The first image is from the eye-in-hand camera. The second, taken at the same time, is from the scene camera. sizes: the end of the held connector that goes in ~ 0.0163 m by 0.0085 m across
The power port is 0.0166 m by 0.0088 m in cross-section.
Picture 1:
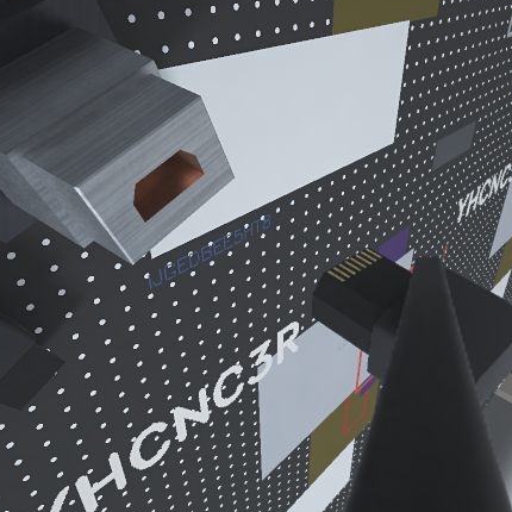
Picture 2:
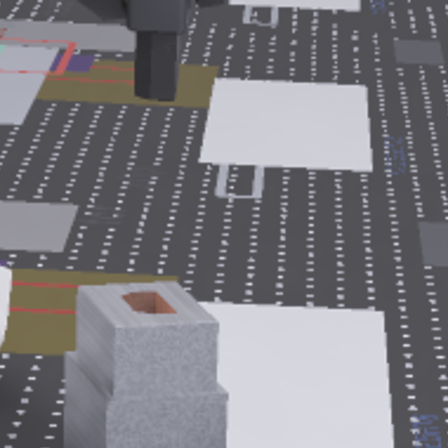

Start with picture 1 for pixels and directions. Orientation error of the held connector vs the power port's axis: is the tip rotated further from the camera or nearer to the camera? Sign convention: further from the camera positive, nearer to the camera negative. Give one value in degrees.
3
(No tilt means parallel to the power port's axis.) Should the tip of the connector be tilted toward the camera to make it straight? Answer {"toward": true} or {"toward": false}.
{"toward": true}
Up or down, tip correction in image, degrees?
Down 3°
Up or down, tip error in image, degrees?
Up 3°
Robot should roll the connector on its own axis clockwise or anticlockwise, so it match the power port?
anticlockwise
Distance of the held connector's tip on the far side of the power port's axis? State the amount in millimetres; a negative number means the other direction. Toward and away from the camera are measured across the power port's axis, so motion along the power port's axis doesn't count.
0.8
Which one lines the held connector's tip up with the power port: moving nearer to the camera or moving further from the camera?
nearer
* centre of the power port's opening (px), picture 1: (167, 182)
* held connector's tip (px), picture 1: (344, 277)
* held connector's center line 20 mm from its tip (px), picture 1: (433, 333)
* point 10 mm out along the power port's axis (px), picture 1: (201, 200)
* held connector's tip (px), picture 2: (156, 89)
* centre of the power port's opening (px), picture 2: (147, 302)
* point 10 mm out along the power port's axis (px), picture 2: (148, 257)
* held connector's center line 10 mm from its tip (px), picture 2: (157, 41)
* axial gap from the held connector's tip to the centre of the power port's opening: 45.4 mm
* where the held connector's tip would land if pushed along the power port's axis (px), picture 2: (150, 302)
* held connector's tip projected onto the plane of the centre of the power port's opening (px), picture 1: (169, 184)
